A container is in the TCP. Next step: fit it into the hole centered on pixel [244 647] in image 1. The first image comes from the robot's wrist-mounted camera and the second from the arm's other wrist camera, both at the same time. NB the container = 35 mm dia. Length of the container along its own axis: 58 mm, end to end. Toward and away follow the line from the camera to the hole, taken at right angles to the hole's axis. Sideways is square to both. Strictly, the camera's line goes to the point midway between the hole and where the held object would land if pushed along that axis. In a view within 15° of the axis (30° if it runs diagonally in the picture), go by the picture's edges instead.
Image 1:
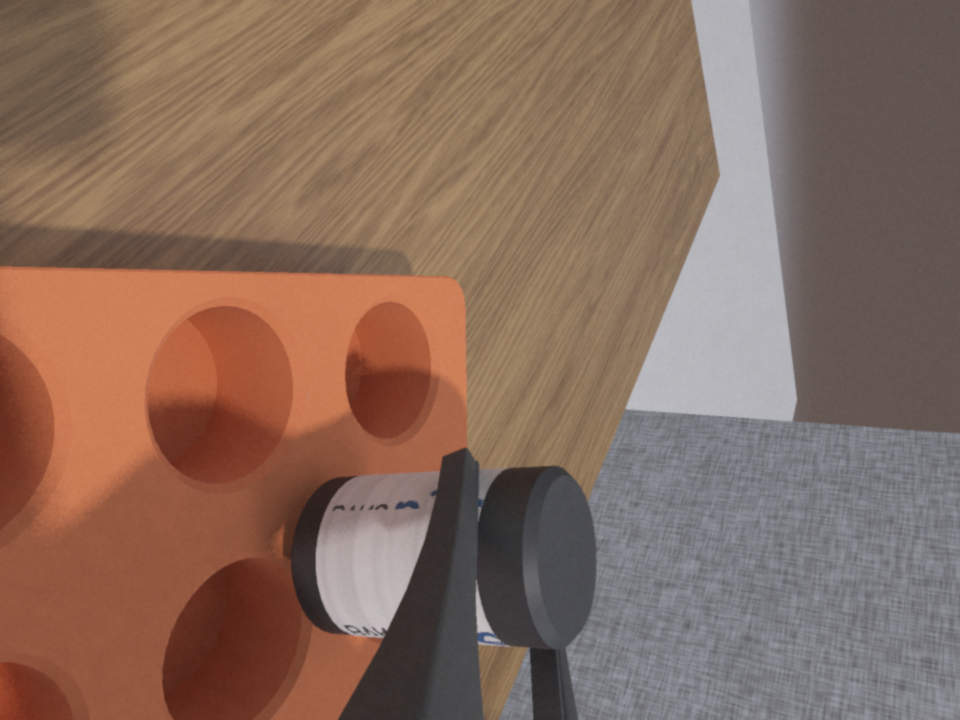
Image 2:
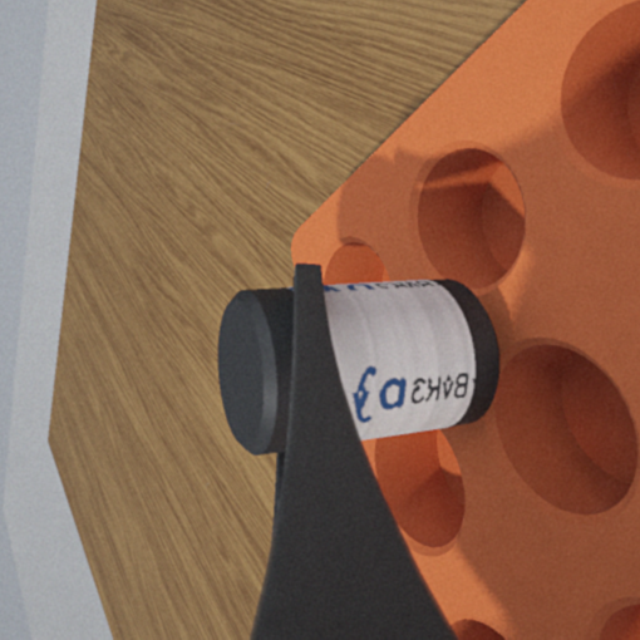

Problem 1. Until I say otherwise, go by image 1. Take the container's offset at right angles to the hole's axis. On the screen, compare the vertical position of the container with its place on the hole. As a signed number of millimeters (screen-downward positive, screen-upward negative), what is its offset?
-24 mm
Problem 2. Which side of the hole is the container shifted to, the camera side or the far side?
The far side, 14 mm.
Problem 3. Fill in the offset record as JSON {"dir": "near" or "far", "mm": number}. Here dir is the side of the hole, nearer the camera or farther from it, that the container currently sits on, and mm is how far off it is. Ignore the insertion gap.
{"dir": "far", "mm": 14}
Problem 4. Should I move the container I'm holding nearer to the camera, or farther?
I should move it nearer.
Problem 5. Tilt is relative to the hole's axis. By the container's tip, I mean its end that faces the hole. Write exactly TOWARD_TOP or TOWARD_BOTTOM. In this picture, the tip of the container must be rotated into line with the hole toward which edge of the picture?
TOWARD_TOP
